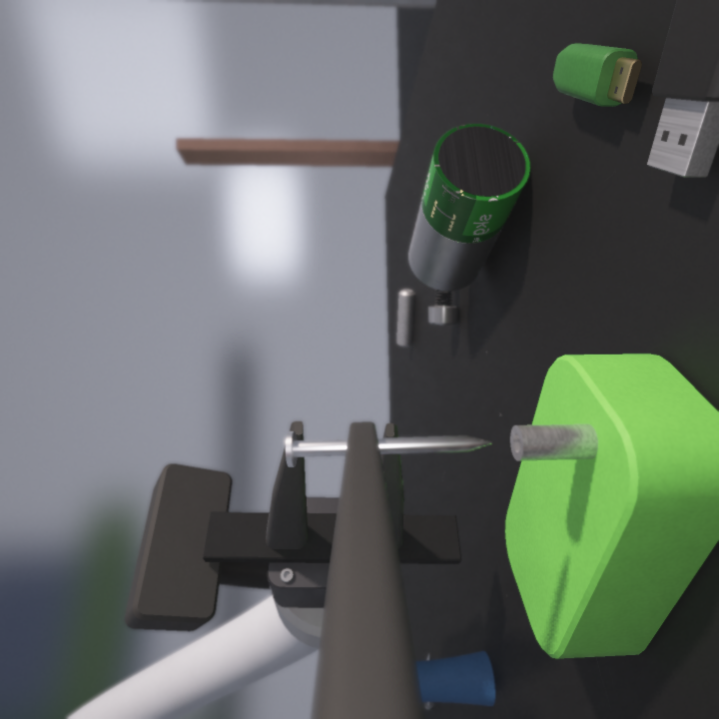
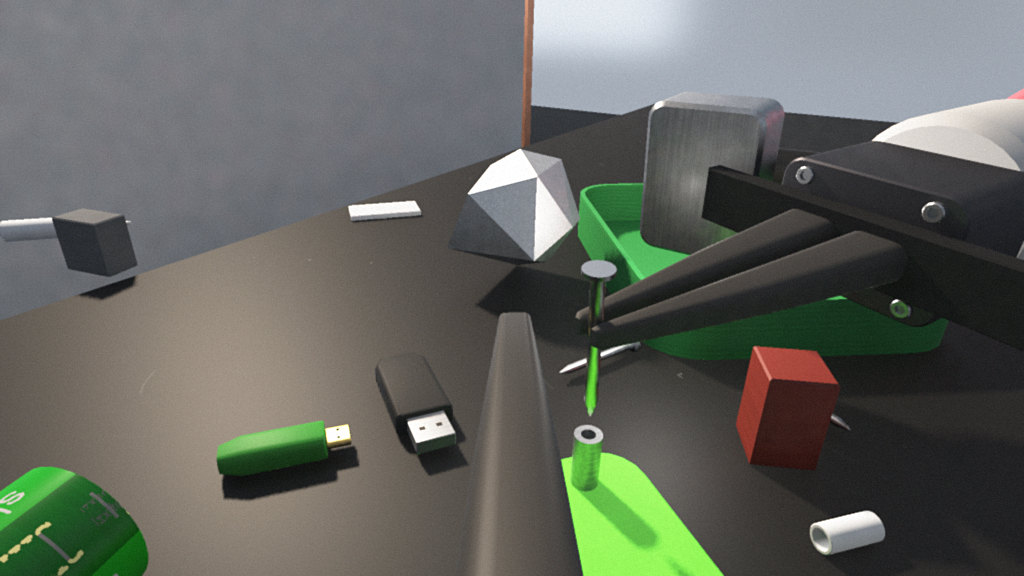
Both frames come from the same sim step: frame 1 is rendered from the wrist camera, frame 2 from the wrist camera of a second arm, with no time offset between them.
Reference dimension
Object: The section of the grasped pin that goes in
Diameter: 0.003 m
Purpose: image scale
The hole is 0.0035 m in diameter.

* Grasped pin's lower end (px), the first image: (491,442)
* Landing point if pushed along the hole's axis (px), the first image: (517,442)
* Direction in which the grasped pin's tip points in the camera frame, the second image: [0.02, 0.85, 0.52]
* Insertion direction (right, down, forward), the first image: [1.00, -0.01, 0.06]
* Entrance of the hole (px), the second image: (588,434)
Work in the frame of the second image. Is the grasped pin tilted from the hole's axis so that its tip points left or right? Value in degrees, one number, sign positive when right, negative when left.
1
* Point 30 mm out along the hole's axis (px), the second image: (599,317)
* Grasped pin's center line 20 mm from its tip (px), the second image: (594,343)
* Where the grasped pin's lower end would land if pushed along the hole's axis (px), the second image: (588,433)
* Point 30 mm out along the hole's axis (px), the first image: (356,446)
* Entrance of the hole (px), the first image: (516,443)
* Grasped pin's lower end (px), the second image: (590,415)
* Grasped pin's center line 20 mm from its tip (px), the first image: (383,446)
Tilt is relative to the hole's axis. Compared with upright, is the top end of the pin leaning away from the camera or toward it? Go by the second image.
toward
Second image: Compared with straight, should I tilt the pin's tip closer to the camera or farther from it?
Closer to the camera.
